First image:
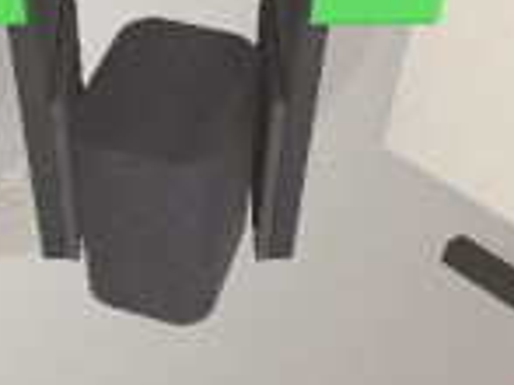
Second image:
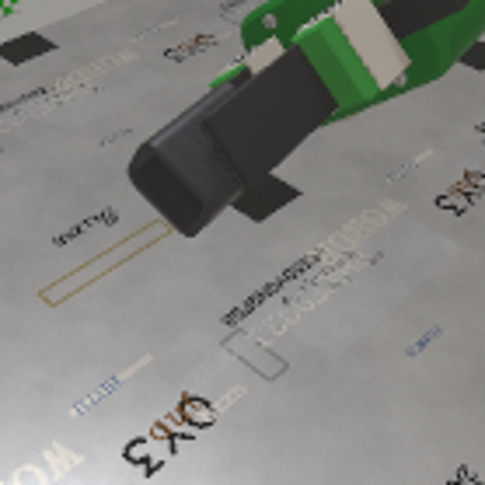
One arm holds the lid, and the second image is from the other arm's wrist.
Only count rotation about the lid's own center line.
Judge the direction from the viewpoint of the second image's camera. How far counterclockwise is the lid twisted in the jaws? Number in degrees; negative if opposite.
19
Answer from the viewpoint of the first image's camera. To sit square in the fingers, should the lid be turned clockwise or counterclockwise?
Counterclockwise
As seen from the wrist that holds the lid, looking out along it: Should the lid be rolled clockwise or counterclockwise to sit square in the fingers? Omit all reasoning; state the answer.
Counterclockwise
